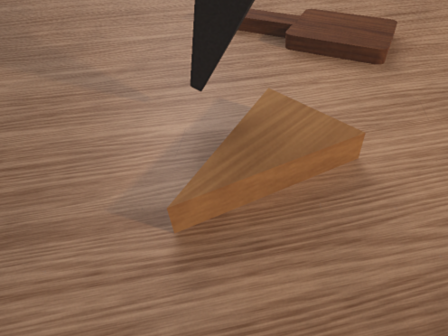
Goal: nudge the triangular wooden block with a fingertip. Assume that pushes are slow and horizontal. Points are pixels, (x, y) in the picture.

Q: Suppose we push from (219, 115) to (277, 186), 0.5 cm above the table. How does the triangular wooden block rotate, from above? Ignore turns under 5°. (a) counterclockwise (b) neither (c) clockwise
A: a
